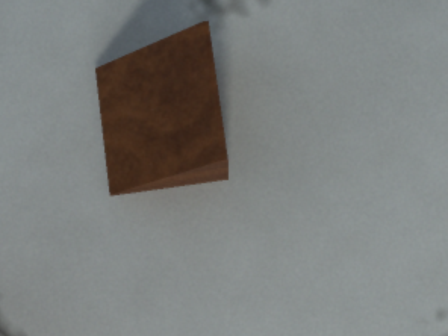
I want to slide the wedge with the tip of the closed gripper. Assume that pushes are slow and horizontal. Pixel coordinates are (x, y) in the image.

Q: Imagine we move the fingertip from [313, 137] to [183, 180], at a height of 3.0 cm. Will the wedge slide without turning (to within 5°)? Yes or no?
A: No

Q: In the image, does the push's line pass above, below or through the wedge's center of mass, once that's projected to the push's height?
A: Below it

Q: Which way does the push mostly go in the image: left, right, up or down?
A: left
